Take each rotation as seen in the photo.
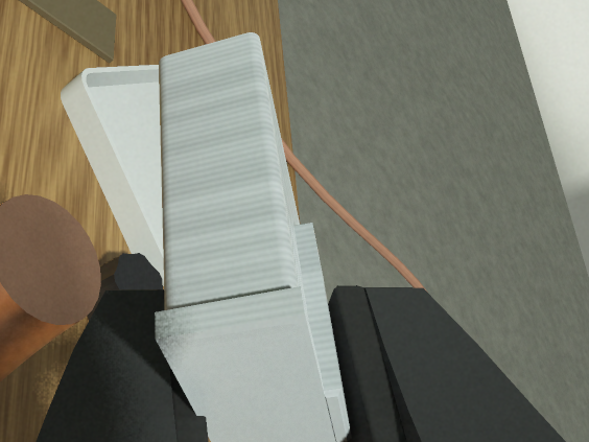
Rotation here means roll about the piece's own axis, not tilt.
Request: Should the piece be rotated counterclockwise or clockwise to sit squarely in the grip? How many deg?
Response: clockwise, 19 degrees
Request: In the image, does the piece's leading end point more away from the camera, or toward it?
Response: away
